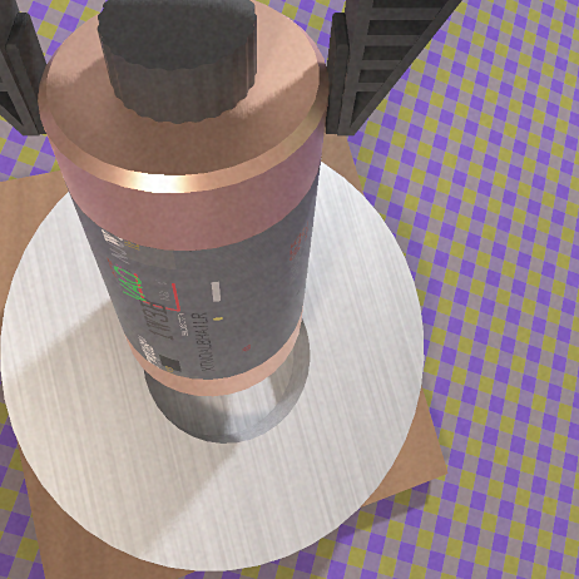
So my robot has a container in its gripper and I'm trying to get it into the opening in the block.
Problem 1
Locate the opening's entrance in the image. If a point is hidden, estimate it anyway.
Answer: (228, 353)
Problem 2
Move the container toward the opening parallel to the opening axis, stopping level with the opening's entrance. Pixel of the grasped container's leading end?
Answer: (207, 314)
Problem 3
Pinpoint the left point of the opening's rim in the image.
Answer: (142, 353)
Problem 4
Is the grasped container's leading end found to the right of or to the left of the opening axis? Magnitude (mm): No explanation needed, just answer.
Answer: 7 mm left
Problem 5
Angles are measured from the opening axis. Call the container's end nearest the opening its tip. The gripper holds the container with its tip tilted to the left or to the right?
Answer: The tip is tilted to the right.
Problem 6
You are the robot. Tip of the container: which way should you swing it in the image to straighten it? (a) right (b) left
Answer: b
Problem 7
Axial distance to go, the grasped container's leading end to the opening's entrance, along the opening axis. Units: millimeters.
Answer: Unclear from nearly end-on: probably 8 to 31 mm. A side view would help.
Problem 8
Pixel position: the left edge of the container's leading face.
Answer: (132, 319)
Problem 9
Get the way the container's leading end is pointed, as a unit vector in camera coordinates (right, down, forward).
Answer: [0.00, 0.59, 0.81]
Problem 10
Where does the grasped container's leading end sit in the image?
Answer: (213, 312)
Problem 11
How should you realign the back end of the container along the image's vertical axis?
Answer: Tilt it down
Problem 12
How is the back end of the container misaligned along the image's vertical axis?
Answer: Tilted up
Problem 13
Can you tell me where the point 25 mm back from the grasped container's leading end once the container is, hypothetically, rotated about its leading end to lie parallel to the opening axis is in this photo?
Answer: (228, 307)
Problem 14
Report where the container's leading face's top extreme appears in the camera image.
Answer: (216, 244)
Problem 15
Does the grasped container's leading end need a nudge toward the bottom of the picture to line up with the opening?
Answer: yes
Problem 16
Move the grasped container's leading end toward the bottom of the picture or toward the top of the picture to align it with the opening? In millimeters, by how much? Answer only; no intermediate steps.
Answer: 12 mm down
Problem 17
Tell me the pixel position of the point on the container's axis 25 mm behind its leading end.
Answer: (208, 271)
